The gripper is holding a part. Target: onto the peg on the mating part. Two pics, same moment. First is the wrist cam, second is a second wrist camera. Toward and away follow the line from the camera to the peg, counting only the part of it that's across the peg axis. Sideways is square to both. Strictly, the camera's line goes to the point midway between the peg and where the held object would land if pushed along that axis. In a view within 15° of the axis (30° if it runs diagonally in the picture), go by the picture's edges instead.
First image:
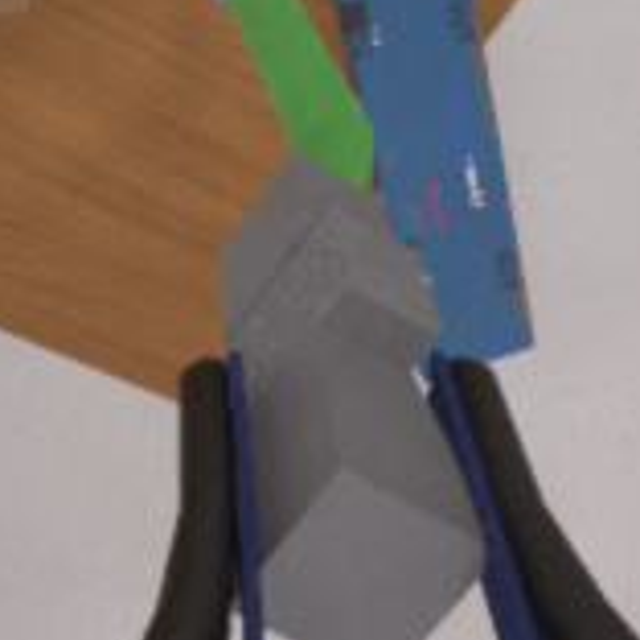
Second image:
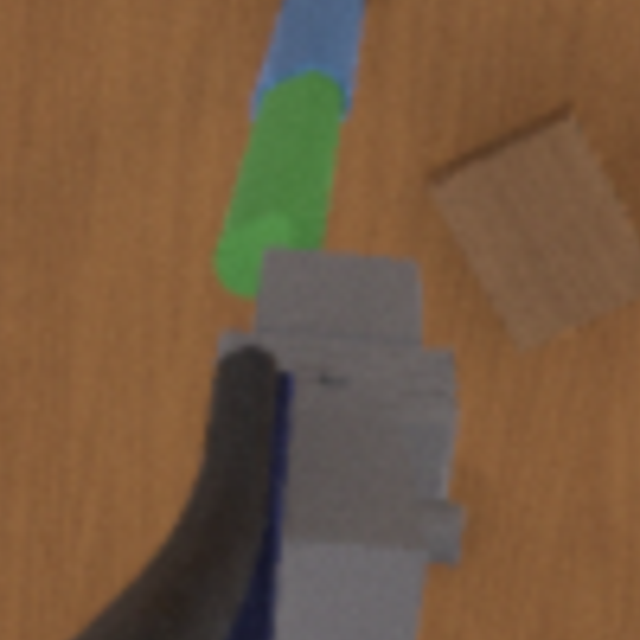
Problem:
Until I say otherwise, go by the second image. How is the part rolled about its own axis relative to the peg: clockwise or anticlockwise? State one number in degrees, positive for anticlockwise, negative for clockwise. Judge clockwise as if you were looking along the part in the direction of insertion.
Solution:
-32

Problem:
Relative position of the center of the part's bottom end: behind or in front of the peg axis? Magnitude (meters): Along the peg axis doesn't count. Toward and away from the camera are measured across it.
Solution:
behind, 0.0019 m

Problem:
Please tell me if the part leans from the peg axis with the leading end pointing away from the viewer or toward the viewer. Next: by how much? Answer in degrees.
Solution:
toward, 8°

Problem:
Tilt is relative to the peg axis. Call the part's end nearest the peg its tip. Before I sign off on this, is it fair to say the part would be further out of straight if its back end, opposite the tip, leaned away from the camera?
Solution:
Yes

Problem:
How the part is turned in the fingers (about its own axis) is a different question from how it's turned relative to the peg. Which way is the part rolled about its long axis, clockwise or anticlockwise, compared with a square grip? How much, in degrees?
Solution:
clockwise, 32°

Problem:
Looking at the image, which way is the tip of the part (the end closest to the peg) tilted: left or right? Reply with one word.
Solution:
left
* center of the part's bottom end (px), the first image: (300, 228)
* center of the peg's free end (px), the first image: (339, 156)
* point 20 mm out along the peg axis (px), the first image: (388, 253)
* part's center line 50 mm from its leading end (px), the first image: (362, 574)
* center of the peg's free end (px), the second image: (267, 256)
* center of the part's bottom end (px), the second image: (336, 304)
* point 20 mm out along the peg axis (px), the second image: (251, 328)
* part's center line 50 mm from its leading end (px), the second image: (322, 608)
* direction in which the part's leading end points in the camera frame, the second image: [0.00, -0.42, 0.91]
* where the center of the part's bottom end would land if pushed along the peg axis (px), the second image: (338, 283)
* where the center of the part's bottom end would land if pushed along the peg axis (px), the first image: (288, 200)

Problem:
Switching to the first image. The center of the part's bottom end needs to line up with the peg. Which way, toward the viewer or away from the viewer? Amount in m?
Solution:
toward, 0.0030 m

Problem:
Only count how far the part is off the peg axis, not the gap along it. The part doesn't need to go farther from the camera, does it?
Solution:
No, it doesn't.
